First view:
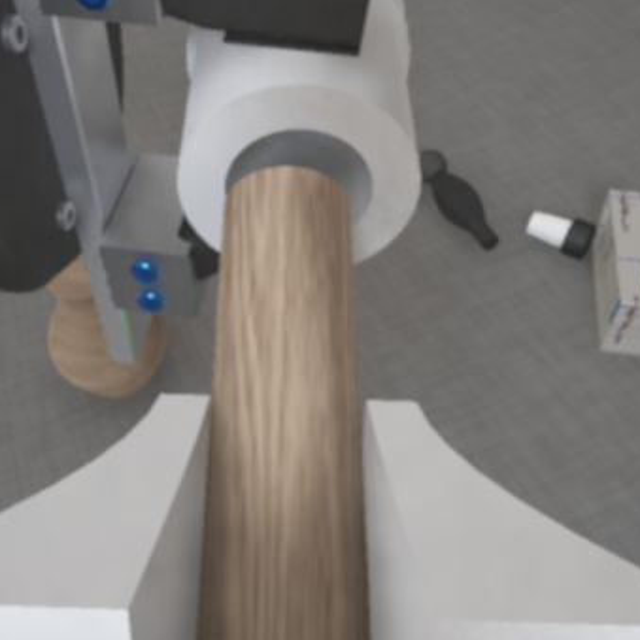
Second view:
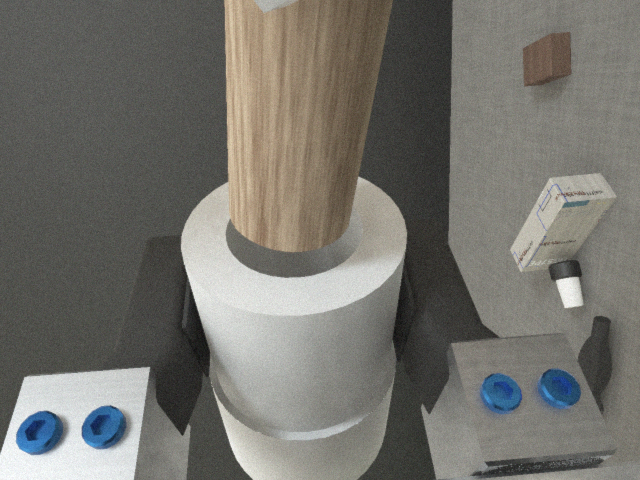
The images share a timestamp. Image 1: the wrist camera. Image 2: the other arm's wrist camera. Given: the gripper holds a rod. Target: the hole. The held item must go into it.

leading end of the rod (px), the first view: (286,201)
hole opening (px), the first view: (298,191)
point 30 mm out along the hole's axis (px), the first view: (299,351)
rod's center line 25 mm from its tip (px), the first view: (285,349)
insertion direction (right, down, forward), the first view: [0.01, -0.78, 0.62]
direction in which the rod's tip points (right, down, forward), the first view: [0.01, -0.86, 0.52]
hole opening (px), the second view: (294,227)
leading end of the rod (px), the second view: (289,220)
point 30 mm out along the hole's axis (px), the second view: (281,36)
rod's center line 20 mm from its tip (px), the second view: (300,98)
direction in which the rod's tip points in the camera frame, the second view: [-0.11, 0.74, 0.66]
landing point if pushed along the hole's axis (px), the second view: (290,235)
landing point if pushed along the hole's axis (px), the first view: (287,187)

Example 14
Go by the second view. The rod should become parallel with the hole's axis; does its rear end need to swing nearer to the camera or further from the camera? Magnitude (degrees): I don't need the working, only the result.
0.2° nearer

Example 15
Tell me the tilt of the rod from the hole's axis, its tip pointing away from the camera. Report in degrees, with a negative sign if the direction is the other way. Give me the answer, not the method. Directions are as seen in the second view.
-0.2

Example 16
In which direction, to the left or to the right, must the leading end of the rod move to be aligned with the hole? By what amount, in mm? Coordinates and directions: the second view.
0.7 mm right

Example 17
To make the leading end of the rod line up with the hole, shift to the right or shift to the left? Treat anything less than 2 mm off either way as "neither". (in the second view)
neither

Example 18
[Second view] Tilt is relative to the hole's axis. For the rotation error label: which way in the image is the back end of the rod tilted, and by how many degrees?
Right, 7.1°

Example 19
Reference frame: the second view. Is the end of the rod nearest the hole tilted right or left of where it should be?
left

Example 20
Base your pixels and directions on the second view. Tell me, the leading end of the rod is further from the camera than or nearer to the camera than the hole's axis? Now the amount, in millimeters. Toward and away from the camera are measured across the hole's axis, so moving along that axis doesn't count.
1.7 mm nearer
